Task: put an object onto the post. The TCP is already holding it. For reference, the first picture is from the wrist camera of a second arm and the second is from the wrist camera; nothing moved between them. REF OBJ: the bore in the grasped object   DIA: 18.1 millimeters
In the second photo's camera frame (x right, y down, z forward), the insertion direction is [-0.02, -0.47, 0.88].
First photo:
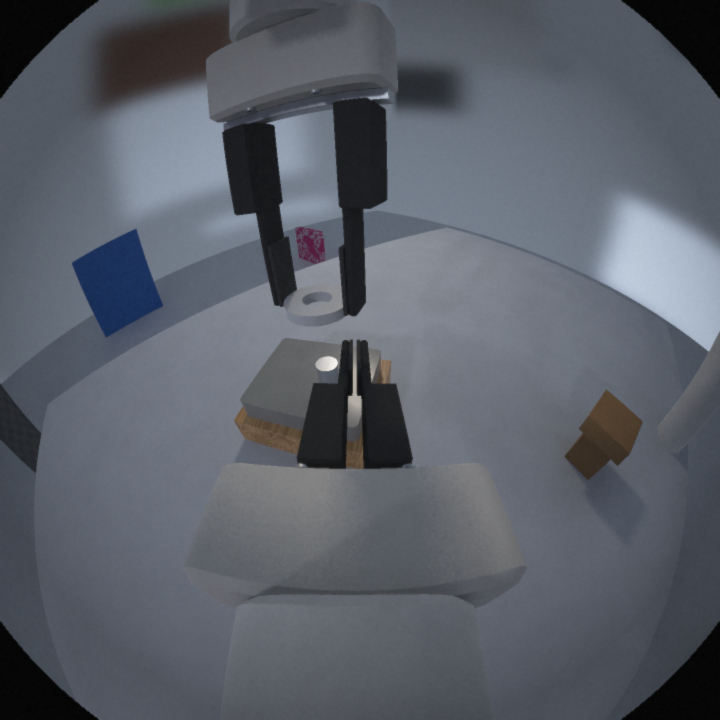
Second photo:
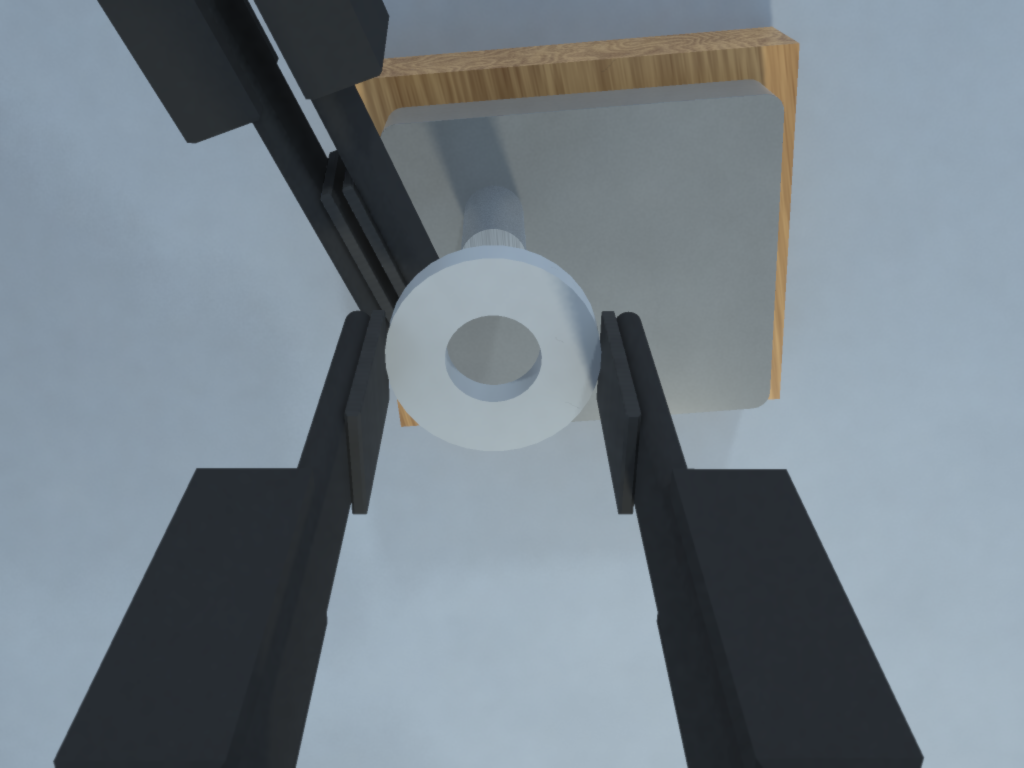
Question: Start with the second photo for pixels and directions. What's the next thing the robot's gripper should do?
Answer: It's lined up and straight, so guide it straight on.
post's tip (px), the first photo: (326, 363)
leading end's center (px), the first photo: (318, 308)
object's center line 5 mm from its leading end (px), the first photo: (317, 301)
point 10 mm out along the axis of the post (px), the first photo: (324, 352)
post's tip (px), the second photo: (493, 260)
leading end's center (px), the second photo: (493, 343)
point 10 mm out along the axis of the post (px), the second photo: (493, 276)
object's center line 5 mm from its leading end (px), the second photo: (493, 355)
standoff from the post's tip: 44.4 mm
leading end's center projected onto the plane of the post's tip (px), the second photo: (493, 260)
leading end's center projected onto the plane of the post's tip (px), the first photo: (326, 363)
